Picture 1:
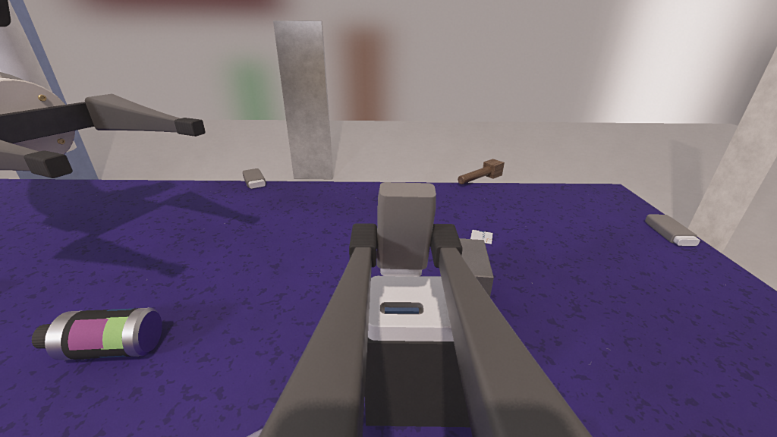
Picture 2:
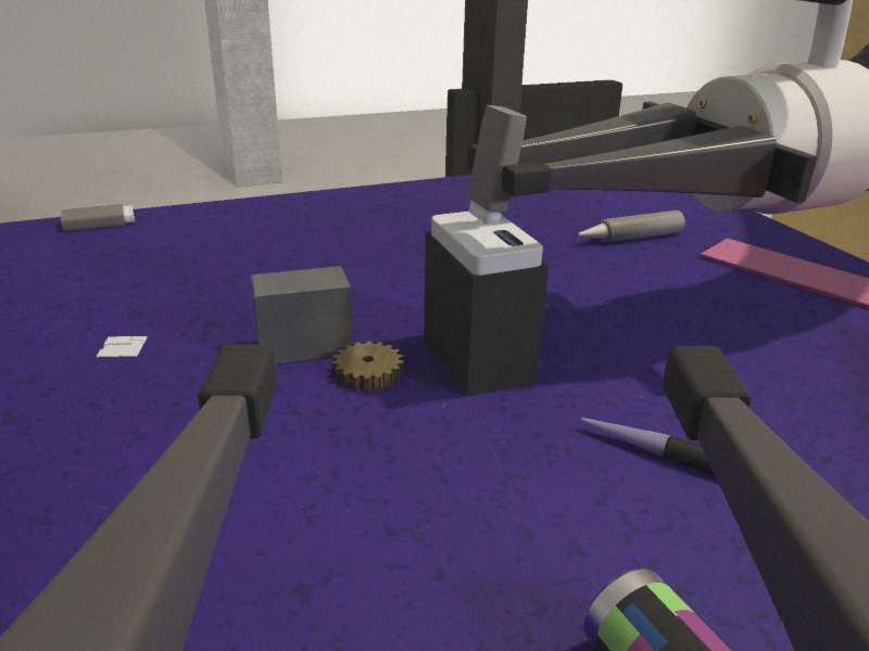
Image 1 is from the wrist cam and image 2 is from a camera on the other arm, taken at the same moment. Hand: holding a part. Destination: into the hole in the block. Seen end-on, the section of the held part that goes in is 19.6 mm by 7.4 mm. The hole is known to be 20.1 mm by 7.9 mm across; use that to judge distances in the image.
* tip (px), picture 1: (400, 270)
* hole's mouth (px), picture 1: (401, 308)
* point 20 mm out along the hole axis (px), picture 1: (403, 273)
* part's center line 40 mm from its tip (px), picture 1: (406, 204)
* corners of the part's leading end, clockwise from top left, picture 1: (380, 264), (420, 265), (422, 277), (380, 276)
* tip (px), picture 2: (483, 218)
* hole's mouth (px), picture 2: (508, 237)
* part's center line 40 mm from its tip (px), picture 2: (502, 128)
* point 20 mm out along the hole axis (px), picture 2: (511, 195)
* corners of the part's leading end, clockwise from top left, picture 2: (466, 211), (481, 212), (500, 225), (485, 224)
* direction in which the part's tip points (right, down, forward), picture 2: [-0.18, 0.90, 0.39]
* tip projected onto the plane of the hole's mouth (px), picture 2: (482, 241)
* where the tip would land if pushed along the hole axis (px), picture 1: (400, 288)

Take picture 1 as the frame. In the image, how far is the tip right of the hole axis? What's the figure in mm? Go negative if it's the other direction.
-1

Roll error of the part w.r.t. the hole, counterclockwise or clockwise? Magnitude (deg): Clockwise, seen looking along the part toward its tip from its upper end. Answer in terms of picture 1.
counterclockwise, 1°

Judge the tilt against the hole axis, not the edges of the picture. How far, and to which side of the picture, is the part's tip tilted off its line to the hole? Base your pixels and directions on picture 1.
2° to the left

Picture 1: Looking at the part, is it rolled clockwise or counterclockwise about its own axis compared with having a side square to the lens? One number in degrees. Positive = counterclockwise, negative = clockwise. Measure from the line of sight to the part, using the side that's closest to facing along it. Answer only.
+5

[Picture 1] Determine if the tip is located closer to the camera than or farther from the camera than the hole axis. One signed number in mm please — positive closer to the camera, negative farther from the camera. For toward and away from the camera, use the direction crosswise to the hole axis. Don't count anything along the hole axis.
-13

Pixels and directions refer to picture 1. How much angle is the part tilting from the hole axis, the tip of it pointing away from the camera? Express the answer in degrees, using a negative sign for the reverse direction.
+10

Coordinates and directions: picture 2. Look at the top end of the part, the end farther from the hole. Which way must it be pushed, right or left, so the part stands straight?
Left

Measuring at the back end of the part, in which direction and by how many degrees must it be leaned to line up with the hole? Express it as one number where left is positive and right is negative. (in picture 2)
+9°

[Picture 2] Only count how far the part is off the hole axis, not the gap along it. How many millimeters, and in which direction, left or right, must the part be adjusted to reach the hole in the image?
12 mm, right

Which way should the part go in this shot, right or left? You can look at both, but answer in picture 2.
It should go right.
